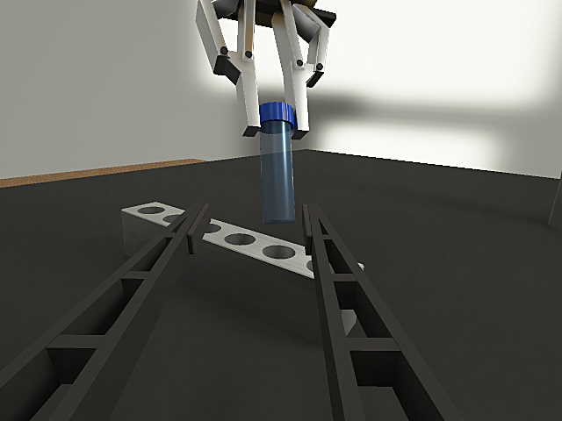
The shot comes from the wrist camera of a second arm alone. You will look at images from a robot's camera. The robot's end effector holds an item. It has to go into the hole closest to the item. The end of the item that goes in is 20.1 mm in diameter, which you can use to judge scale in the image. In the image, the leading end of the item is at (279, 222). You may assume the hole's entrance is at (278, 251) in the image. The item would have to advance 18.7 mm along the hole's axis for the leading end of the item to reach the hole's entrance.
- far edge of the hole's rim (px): (279, 245)
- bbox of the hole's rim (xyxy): [262, 245, 295, 259]
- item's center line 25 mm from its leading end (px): (277, 183)
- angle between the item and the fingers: 4.0°
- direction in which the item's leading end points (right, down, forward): [0.05, 0.99, -0.13]
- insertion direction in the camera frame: [-0.07, 0.96, 0.28]
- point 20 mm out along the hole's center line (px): (280, 221)
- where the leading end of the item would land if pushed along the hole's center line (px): (277, 250)
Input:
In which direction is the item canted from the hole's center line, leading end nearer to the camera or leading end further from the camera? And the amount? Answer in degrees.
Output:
nearer, 23.6°
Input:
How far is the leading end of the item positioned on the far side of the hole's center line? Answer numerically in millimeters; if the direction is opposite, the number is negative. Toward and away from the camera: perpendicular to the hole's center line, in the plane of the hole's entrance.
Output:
2
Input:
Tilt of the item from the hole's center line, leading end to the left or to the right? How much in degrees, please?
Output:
right, 6.5°
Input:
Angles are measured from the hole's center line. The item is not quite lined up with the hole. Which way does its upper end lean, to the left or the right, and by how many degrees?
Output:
To the left, 6.5°
